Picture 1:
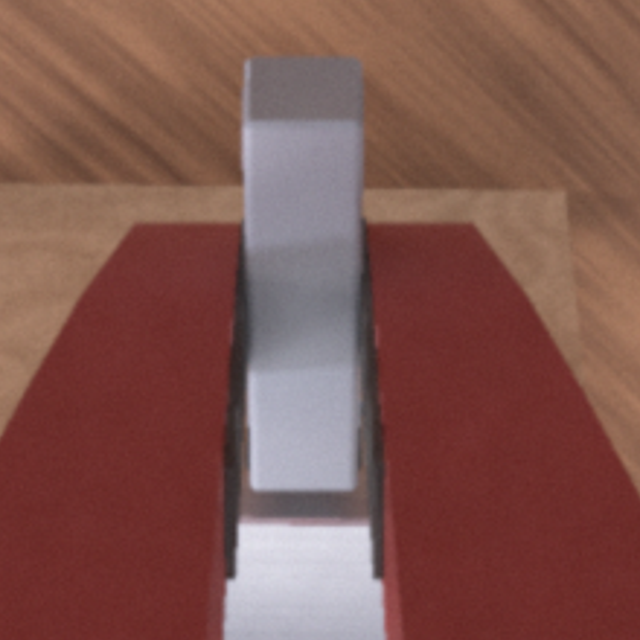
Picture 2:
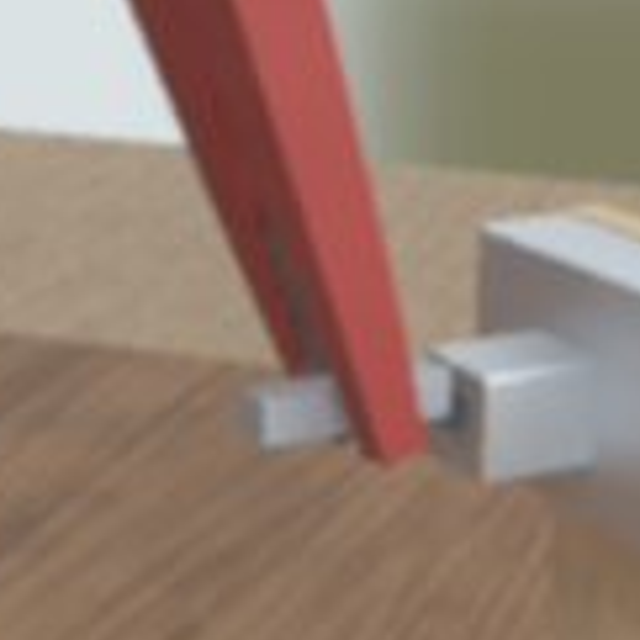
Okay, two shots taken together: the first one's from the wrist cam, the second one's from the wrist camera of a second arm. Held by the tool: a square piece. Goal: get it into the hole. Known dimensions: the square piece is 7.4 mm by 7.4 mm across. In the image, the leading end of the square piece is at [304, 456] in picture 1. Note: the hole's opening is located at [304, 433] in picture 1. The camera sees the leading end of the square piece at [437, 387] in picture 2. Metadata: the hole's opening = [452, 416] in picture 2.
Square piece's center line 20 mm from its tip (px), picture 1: [303, 238]
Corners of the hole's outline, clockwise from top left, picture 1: [249, 392], [362, 394], [361, 475], [244, 474]
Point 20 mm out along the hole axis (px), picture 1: [304, 222]
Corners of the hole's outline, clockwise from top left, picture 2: [438, 382], [467, 397], [466, 450], [436, 433]
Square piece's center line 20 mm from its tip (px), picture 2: [322, 406]
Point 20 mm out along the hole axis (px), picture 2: [339, 435]
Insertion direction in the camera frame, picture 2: [0.86, -0.11, 0.50]
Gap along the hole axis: 2.8 mm
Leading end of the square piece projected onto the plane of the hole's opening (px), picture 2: [452, 384]
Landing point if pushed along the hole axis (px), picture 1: [304, 483]

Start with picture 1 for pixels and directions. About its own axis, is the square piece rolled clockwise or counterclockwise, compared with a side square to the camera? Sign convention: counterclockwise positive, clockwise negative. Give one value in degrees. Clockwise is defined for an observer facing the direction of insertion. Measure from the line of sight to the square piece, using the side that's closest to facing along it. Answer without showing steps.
0.0

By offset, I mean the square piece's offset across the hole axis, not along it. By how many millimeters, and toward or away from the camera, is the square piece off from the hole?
5.1 mm toward the camera.

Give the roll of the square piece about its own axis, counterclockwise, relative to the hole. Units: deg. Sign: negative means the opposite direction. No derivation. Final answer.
1.4

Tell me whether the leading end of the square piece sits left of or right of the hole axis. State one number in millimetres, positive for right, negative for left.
0.0

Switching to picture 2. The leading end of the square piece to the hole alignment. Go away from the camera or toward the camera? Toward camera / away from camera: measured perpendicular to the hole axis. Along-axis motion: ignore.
Away

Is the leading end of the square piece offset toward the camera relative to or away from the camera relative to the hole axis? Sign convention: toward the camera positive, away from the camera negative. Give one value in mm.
1.8
